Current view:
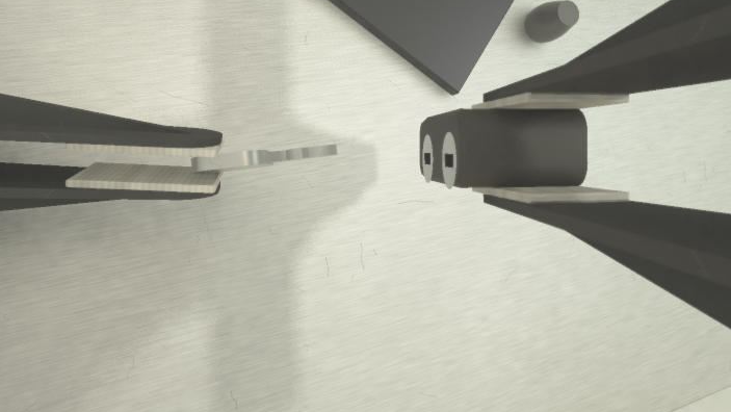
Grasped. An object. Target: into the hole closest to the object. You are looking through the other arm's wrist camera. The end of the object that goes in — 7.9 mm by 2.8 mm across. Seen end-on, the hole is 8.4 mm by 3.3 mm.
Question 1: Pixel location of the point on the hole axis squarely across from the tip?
[336, 159]
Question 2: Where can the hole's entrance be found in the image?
[427, 158]
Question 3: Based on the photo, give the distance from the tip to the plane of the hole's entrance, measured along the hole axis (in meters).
0.0261
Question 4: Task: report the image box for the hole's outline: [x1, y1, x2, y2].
[424, 152, 430, 165]
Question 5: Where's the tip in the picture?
[336, 149]
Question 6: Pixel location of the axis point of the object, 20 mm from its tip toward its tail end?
[263, 158]
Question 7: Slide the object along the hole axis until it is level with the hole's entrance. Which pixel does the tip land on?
[430, 148]
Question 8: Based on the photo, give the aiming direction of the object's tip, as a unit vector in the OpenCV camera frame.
[0.99, -0.12, 0.02]
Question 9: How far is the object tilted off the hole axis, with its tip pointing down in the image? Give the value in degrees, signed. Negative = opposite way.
-7
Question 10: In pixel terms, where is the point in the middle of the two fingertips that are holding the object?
[220, 163]
